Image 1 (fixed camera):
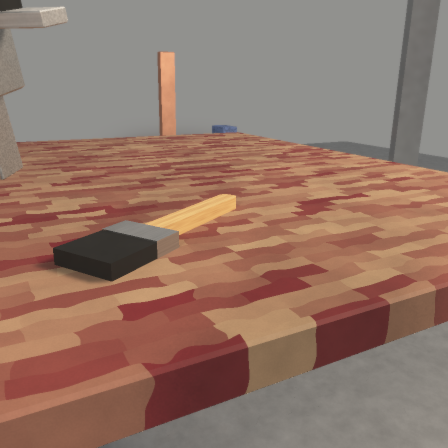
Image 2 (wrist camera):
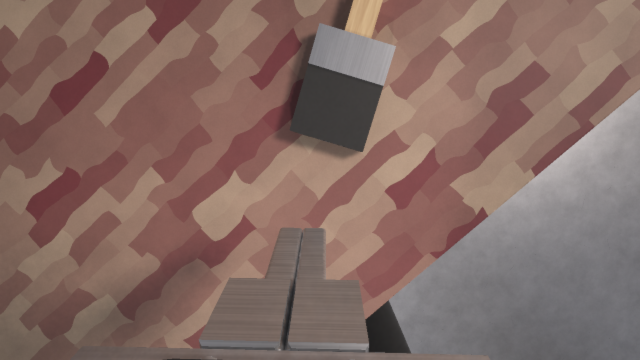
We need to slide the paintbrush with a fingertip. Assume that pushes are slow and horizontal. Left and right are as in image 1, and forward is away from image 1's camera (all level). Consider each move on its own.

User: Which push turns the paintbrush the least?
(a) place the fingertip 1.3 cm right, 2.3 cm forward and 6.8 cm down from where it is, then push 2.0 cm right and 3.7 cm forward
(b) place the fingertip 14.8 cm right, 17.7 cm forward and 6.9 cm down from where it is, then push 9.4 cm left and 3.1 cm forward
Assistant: (a)

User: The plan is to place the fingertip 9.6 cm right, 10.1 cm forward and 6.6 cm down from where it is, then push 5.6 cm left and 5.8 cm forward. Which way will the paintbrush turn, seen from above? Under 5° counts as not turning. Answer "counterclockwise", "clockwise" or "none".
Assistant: counterclockwise

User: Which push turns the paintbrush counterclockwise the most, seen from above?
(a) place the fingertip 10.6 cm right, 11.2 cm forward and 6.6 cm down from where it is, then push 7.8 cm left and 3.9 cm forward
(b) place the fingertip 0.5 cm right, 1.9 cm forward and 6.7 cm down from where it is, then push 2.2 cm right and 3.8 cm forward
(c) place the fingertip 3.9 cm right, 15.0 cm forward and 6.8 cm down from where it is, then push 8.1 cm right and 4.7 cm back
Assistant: (a)

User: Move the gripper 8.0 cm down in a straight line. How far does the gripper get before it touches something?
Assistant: About 7.3 cm

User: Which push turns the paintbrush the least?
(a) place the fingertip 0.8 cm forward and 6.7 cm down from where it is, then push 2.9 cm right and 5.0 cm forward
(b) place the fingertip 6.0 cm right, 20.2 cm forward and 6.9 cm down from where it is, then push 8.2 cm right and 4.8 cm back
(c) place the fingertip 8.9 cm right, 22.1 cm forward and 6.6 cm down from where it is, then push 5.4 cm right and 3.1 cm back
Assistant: (a)
